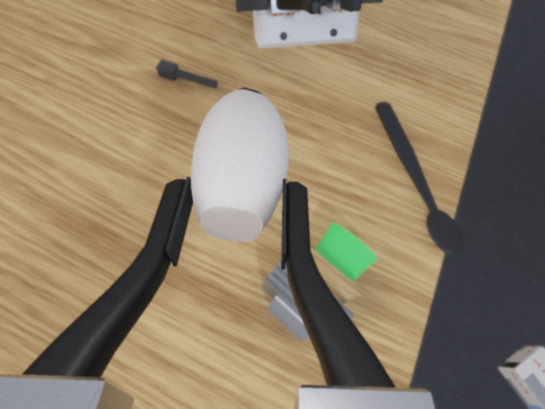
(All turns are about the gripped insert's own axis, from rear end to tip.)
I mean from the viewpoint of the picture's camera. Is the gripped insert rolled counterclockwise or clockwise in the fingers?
clockwise
